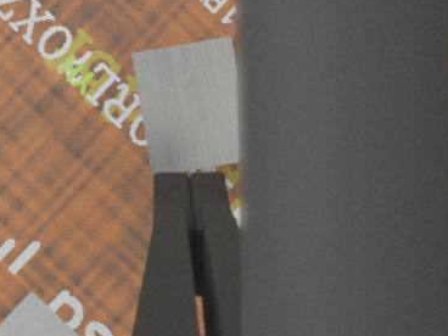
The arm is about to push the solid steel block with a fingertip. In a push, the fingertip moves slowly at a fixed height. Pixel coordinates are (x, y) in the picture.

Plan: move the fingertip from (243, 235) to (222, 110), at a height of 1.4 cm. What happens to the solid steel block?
It slides, and turns counterclockwise by about 15° (seen from above).
